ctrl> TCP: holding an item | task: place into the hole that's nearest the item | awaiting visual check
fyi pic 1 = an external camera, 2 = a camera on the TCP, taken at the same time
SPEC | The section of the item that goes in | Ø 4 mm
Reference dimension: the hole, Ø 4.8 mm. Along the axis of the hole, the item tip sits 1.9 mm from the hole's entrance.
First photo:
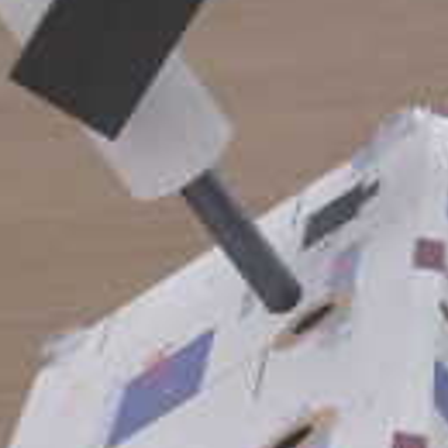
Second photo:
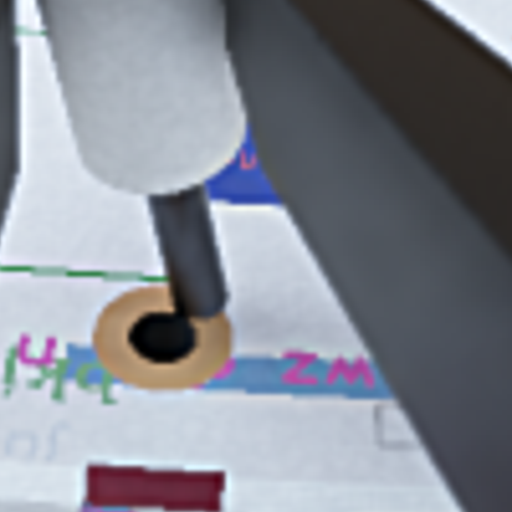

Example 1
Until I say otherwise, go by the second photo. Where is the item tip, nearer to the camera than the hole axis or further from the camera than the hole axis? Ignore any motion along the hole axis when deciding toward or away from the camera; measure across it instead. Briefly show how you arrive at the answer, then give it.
The second photo: leading end at [201, 303], hole at [163, 337]
The first photo: leading end at [288, 304], hole at [313, 319]
Let g be the gap along the axis, d the offset away from the second photo's camera, and s the offset to the right in the second photo
s ≈ 2.5 mm
In the second photo it looks 2.5 mm out along the axis: 0.63 g + 0.77 d - 0.01 s = 2.5
In the first photo it looks 2.5 mm out along the axis: 0.97 g + 0.06 d + 0.23 s = 2.5
Solving: g = 1.9 mm, d = 1.7 mm
So: further
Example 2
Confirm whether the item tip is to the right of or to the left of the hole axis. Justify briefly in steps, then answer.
Leading end at [201, 303], hole at [163, 337]
Gap along the axis ≈ 1.9 mm
Pushed straight in, it lands at [200, 320]
Its miss has a component of 35.6 px to the right
Scale that way ≈ 14.5 px/mm
Offset = 35.6 / 14.5 = 2.5 mm
So: right
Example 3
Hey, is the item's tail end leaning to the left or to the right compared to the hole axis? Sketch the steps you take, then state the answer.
Leading end at [201, 303]
20 mm back along its center line: [155, 108]
If it were straight, that would be at [219, 98]
The difference has a component of 62.5 px to the left
At about 15.99 px/mm, that's 62.5 / 15.99 = 3.9 mm
Its tail end leans asin(3.9 / 20) = 11° that way, so its leading end points to the right
So: left
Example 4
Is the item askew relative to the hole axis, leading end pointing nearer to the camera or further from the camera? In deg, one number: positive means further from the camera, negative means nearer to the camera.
+2
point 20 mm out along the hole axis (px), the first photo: [188, 146]
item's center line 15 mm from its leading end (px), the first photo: [200, 184]
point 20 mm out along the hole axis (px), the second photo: [177, 136]
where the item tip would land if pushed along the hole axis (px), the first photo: [300, 320]
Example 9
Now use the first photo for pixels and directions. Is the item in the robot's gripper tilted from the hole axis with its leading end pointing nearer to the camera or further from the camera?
further
